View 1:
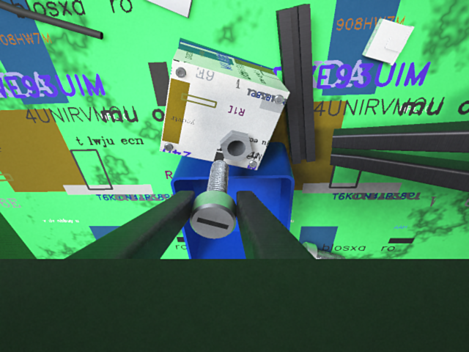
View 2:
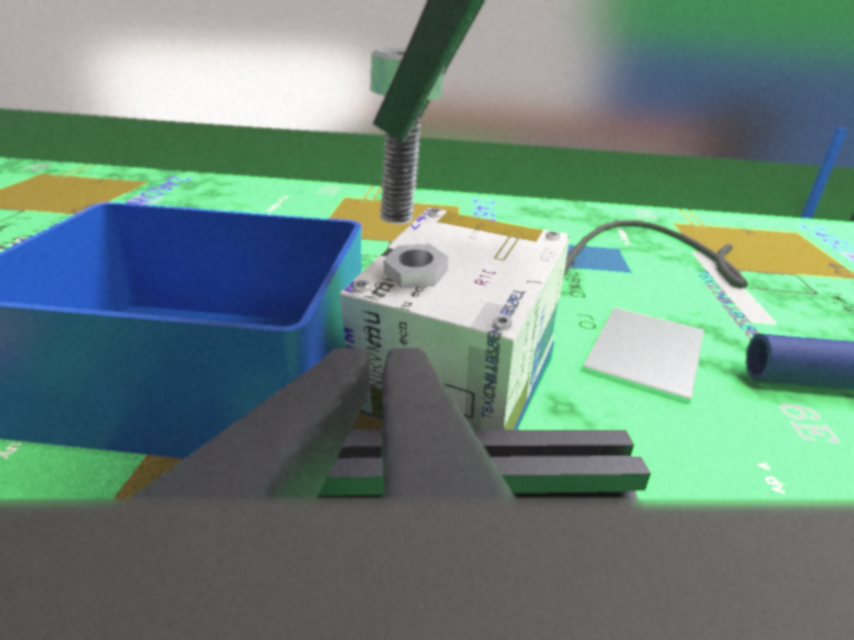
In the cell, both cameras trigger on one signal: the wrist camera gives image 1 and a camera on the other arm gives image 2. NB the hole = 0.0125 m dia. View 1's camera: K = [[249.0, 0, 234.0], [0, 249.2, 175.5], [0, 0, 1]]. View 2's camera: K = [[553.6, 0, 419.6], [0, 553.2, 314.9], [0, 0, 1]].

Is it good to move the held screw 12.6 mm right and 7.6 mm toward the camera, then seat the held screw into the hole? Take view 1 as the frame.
No. Swing the held screw's rear end 6° right and 6° away from the camera, pivoting on its leading end. Then make that move, and guide it straight in.
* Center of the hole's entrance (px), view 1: (236, 148)
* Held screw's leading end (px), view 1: (220, 167)
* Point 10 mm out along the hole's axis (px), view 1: (237, 156)
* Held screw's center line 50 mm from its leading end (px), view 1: (213, 217)
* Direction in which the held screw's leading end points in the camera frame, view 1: [0.02, -0.53, 0.85]
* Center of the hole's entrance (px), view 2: (415, 258)
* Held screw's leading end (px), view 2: (396, 218)
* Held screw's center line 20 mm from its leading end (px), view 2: (400, 162)
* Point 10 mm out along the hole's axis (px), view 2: (415, 232)
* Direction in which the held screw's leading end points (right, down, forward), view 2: [-0.09, 0.85, 0.51]
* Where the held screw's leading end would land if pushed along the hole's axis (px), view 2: (397, 240)
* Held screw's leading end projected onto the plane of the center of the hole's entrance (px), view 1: (219, 160)
